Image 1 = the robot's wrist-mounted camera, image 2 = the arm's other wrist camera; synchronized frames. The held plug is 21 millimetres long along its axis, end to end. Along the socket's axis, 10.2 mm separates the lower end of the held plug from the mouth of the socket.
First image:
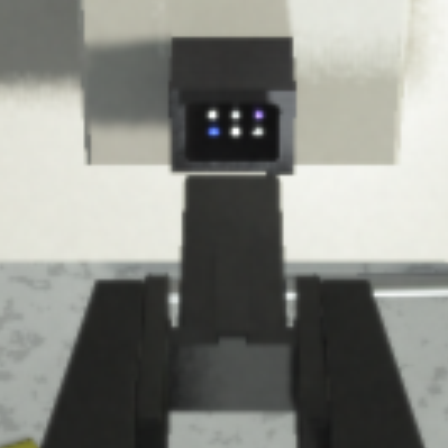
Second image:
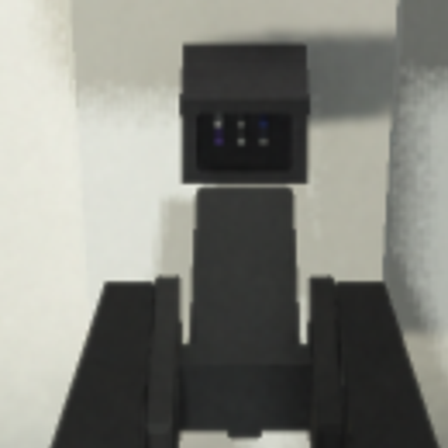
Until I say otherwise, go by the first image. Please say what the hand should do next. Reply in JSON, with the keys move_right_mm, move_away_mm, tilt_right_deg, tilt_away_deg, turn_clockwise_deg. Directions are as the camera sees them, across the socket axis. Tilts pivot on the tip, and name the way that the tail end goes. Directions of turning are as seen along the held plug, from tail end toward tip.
{"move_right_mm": 0.0, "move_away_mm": -0.1, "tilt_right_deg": 0, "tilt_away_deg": 0, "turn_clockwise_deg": 0}
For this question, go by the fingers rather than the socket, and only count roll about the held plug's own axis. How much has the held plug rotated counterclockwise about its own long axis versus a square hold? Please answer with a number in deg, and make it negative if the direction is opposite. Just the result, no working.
0
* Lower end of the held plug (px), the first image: (232, 201)
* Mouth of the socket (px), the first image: (232, 132)
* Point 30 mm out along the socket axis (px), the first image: (232, 364)
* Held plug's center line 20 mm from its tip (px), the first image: (232, 368)
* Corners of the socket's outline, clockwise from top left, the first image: (184, 102), (280, 102), (279, 162), (185, 162)
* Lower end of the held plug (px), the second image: (244, 213)
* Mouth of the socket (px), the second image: (244, 142)
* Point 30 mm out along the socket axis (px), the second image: (244, 386)
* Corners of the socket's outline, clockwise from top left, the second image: (195, 112), (293, 112), (292, 172), (196, 172)
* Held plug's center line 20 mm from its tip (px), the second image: (244, 387)
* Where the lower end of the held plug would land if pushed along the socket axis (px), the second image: (244, 142)
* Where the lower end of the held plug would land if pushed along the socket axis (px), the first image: (232, 133)
